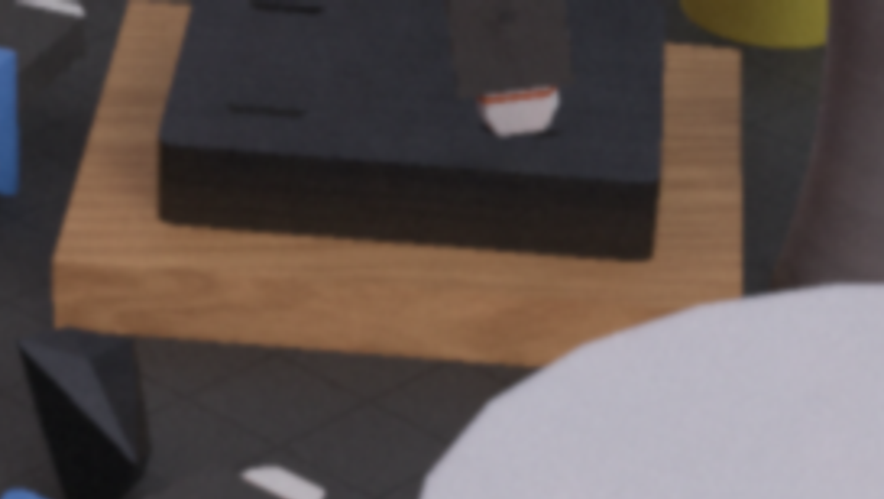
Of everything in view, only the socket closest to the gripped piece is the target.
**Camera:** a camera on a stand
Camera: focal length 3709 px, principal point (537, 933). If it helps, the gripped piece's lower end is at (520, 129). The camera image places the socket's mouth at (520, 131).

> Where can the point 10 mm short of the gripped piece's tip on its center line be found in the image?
(512, 64)
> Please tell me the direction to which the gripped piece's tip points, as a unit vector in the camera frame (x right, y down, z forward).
[0.10, 0.73, 0.68]
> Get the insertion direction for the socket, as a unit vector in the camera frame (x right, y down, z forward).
[-0.07, 0.78, 0.62]
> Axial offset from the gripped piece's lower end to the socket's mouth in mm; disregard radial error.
1.9 mm
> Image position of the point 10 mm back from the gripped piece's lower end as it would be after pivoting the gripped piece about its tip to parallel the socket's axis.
(525, 61)
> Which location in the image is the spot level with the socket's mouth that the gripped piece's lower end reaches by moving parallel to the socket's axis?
(519, 142)
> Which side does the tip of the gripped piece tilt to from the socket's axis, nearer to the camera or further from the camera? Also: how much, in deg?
5° further
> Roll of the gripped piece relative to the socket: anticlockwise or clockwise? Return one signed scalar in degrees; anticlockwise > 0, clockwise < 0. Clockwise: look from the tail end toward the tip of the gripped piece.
6
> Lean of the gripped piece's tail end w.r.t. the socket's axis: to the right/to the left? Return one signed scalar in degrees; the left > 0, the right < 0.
10
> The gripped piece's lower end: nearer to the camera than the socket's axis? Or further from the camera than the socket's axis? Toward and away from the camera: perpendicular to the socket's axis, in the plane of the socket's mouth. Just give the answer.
nearer
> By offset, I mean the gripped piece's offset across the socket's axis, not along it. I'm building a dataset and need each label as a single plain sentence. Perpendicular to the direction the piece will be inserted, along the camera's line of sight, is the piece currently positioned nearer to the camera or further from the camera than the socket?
It is positioned nearer to the camera.
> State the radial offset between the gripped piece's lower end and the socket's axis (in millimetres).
3.2
